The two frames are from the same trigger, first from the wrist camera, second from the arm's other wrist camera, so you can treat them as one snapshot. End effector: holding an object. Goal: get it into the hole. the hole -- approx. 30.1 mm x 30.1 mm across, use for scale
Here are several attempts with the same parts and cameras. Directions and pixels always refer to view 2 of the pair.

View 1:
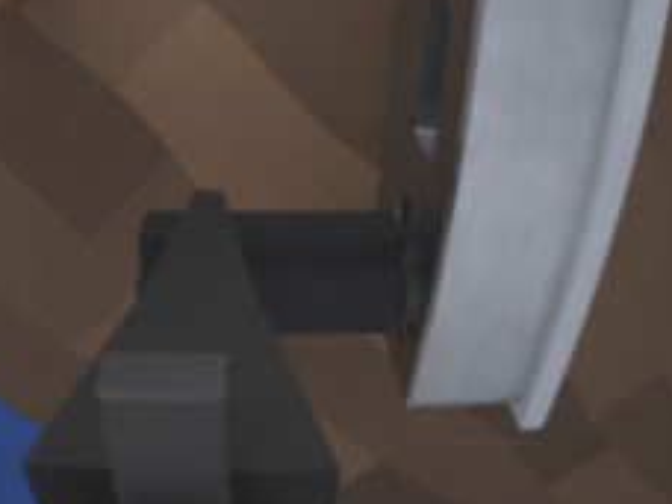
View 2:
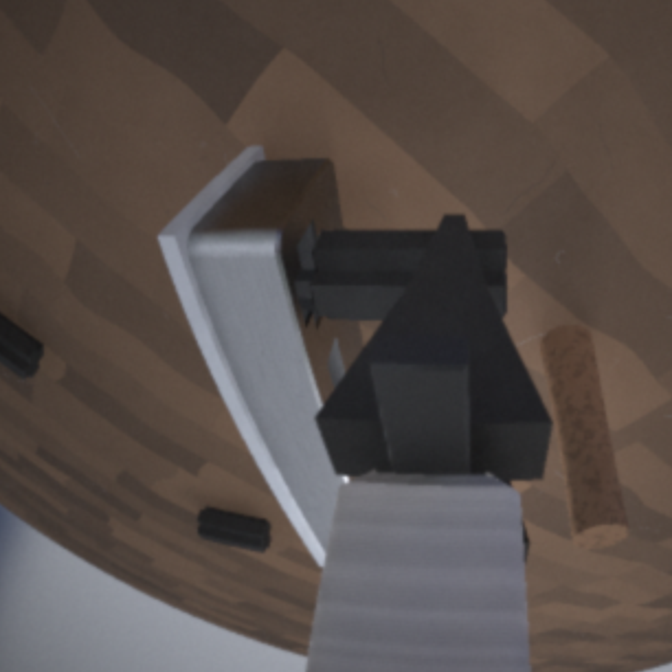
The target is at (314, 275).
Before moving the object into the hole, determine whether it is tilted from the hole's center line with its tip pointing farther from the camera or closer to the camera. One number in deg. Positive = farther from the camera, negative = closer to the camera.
0
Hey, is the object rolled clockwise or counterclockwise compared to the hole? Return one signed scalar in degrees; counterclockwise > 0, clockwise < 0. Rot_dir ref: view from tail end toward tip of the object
0
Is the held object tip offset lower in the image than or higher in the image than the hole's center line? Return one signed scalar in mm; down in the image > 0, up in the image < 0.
0.0
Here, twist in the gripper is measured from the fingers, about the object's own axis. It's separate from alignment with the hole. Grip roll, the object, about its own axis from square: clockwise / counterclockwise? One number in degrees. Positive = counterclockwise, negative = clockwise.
0
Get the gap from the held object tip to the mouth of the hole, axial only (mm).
2.5 mm

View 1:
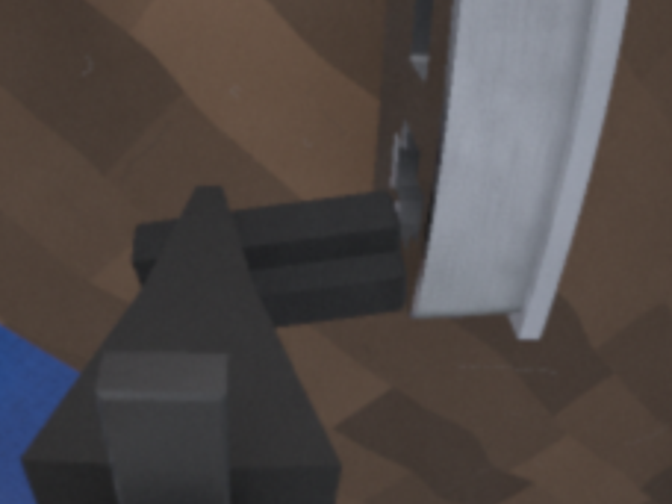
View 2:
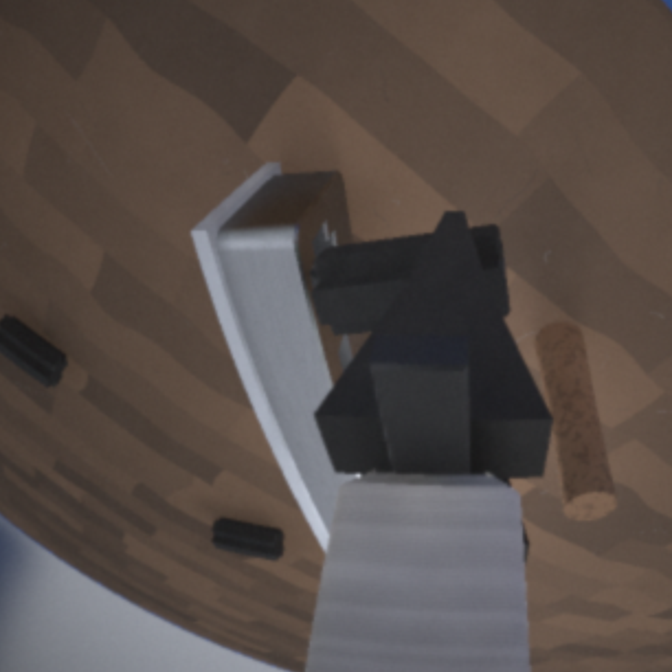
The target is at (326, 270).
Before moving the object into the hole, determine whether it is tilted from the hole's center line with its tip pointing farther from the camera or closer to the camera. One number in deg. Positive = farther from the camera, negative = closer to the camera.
4
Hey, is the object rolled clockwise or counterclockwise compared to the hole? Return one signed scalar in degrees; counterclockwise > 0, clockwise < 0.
-10
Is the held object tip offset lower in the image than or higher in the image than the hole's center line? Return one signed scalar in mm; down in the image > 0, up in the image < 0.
7.2
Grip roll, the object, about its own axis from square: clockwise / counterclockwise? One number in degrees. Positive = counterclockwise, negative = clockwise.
-14
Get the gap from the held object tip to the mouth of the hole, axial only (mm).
5.9 mm

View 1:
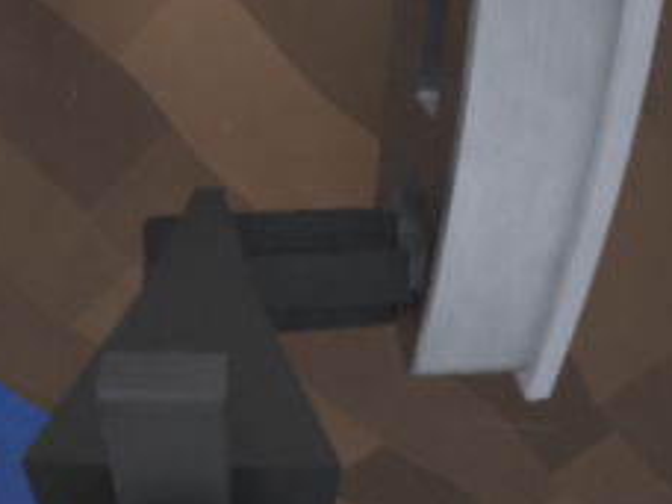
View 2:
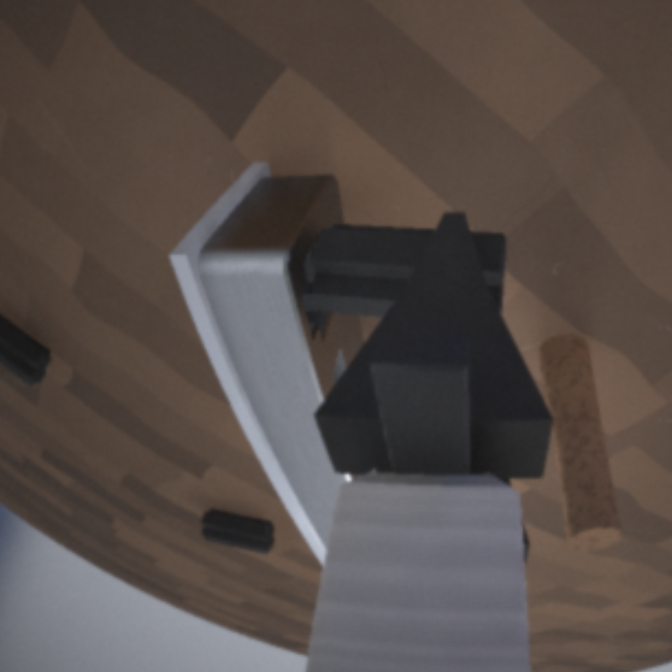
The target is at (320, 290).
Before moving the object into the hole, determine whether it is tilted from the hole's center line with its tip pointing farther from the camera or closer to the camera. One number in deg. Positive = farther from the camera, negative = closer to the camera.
4
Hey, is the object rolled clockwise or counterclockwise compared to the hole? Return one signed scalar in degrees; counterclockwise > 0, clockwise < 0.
24
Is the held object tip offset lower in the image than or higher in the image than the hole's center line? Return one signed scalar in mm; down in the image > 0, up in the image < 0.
-7.6
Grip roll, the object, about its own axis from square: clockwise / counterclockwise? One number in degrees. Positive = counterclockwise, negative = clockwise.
24
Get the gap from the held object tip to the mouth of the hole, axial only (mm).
2.4 mm
